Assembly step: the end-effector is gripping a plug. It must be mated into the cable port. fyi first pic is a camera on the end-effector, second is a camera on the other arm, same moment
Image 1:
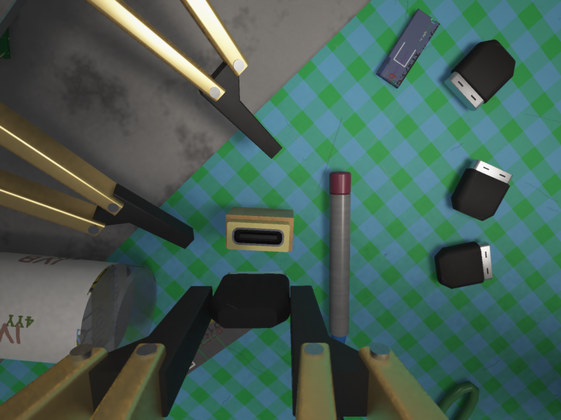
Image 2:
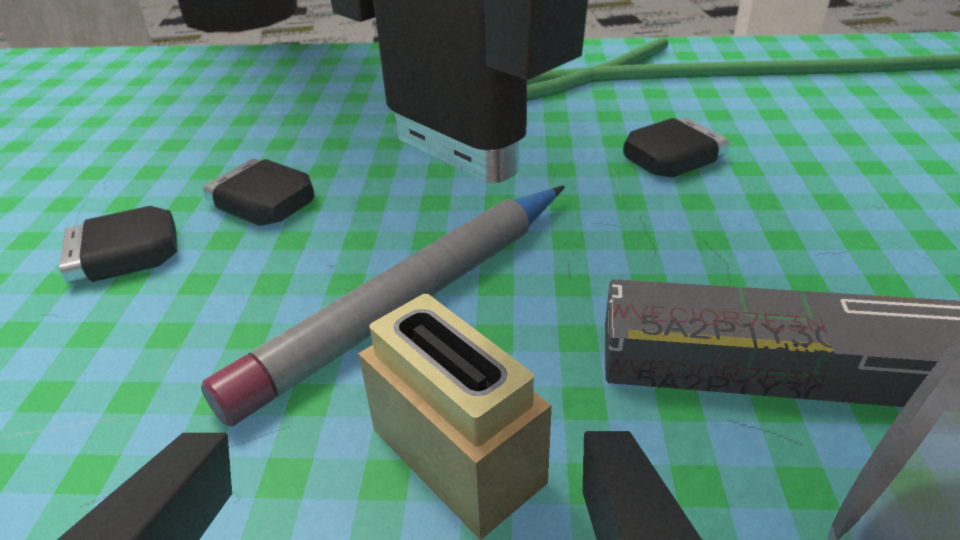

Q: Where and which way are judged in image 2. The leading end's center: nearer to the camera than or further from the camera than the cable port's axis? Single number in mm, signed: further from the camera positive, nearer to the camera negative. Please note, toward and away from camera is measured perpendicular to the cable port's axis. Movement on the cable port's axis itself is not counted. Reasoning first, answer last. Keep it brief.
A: Image 2: leading end at (455, 153), cable port at (447, 349)
Image 1: leading end at (256, 278), cable port at (258, 237)
Let g be the gap along the axis, d the offset away from image 2's camera, and s the offset to the right in image 2
s ≈ 4.1 mm
In image 2 it looks 33.6 mm out along the axis: 0.71 g + 0.7 d - 0.01 s = 33.6
In image 1 it looks 5.1 mm across the axis (right is positive): 0.93 d - 0.37 s = 5.1
Solving: g = 40.4 mm, d = 7.1 mm
Final answer: 7.1
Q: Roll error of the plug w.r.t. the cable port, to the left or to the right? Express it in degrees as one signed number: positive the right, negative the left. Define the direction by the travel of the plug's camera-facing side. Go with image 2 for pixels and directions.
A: 3
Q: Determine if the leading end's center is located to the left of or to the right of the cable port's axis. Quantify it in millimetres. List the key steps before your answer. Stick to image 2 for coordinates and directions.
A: Leading end at (455, 153), cable port at (447, 349)
Gap along the axis ≈ 40.2 mm
Pushed straight in, it lands at (466, 324)
Its miss has a component of 20.1 px to the right
Scale that way ≈ 4.85 px/mm
Offset = 20.1 / 4.85 = 4.1 mm
Final answer: 4.1 mm right
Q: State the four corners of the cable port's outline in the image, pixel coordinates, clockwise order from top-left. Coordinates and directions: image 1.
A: (234, 229), (282, 231), (281, 245), (233, 242)
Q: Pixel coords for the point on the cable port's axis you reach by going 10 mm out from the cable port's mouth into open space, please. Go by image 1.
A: (256, 242)
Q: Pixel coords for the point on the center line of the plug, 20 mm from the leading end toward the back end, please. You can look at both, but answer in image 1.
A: (251, 300)
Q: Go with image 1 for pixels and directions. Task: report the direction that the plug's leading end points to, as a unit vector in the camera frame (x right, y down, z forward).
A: [0.00, -0.18, 0.98]
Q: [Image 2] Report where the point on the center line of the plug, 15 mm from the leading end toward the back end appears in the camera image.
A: (450, 69)
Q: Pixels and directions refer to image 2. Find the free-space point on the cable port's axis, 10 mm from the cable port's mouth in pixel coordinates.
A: (444, 312)
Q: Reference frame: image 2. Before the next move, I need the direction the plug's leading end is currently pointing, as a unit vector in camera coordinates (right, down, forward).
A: [0.03, 0.79, 0.62]
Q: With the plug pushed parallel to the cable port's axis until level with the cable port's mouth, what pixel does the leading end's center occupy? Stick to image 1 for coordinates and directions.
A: (263, 250)
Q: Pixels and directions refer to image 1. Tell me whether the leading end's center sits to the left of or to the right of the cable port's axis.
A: Right
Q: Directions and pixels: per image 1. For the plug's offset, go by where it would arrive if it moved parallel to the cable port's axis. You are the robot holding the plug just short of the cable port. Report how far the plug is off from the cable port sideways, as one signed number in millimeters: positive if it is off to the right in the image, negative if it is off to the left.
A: +4.8 mm
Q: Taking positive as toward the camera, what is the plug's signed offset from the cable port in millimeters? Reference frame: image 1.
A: -6.7 mm
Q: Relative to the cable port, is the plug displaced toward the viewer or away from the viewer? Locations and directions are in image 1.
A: Away from the viewer
